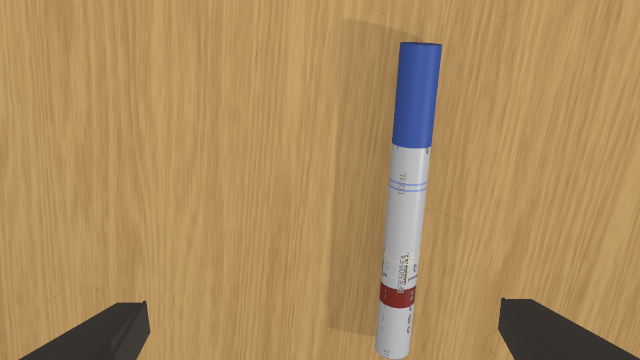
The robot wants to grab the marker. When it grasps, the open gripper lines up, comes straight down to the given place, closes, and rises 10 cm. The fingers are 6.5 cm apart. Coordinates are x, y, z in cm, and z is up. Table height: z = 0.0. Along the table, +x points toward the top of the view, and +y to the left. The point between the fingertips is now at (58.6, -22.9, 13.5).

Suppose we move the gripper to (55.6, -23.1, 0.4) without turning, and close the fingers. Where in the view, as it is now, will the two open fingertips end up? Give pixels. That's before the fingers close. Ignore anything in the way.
(253, 208) and (401, 206)

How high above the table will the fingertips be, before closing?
0.4 cm

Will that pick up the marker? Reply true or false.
false

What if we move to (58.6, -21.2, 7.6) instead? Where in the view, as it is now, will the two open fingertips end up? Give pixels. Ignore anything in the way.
(153, 201) and (376, 199)

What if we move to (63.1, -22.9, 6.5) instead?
(208, 40) and (437, 37)
